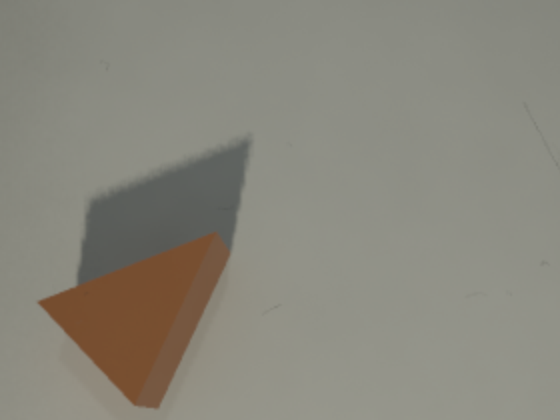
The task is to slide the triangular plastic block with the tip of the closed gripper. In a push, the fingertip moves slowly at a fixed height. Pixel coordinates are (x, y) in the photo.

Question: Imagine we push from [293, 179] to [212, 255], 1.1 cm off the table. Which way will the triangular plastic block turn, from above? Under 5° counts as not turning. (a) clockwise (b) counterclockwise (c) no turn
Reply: c
